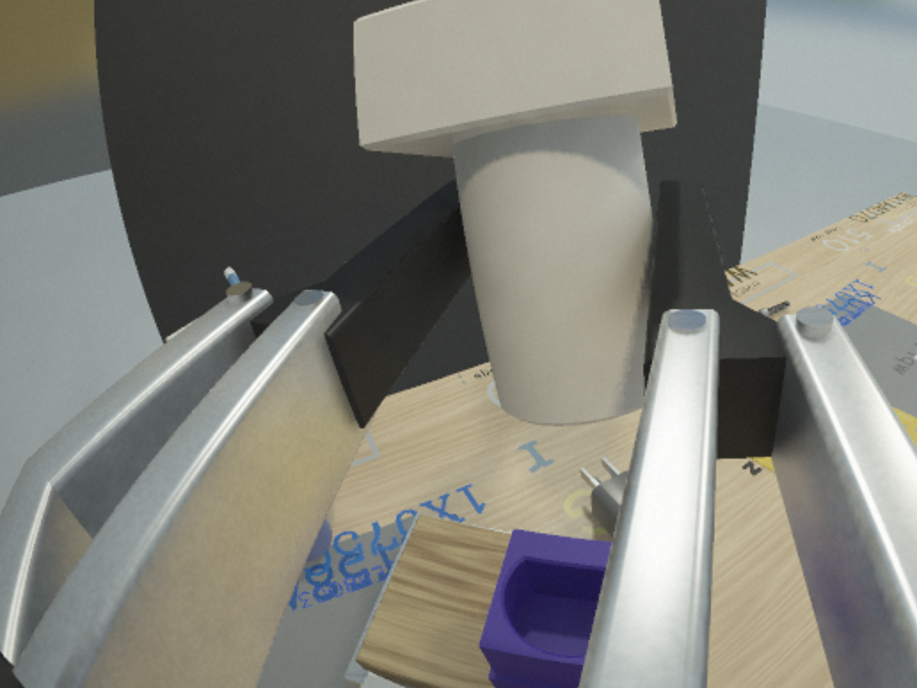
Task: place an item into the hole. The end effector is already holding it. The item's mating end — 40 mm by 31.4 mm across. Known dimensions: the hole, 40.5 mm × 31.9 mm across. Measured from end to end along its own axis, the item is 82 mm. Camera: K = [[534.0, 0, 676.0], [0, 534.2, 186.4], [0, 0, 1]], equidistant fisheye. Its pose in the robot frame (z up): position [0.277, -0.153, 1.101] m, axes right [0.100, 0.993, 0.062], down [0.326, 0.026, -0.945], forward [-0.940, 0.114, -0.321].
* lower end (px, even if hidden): (588, 389)
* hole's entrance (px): (570, 596)
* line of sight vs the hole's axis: 27°
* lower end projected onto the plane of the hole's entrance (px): (598, 563)
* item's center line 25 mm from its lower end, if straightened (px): (586, 293)

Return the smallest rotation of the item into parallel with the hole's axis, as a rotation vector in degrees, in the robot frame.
[-10, 19, 0]

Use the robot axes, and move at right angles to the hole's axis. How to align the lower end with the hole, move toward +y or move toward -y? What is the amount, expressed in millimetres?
8.4 mm -y

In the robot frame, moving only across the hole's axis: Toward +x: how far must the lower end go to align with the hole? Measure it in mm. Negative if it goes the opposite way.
12.8

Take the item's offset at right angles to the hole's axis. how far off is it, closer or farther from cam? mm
farther, 11.8 mm

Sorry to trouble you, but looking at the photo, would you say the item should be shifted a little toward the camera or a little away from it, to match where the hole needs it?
toward

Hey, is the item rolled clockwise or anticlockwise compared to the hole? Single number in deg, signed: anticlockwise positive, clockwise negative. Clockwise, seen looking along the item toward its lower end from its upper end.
1

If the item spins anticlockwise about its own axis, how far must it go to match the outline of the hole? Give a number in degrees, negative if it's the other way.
-1

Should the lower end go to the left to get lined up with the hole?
yes

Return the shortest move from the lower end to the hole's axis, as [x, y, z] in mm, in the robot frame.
[12.8, -8.4, 0.0]

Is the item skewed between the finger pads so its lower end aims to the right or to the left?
right

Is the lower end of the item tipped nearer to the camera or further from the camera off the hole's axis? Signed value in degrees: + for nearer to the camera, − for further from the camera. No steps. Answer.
20

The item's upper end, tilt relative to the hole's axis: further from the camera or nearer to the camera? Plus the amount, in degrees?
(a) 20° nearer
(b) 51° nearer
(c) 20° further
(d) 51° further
c
